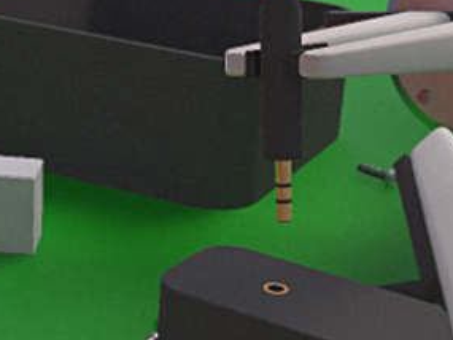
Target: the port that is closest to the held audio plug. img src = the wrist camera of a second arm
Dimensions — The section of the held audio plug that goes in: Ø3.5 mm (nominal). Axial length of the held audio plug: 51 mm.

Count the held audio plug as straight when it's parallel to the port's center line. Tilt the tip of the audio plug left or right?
Left

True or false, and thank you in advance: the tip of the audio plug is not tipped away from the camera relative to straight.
True

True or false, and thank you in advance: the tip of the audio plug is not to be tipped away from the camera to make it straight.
False

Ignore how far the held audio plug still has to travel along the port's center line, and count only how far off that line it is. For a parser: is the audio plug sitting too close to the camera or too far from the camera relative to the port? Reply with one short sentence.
It is too close to the camera.
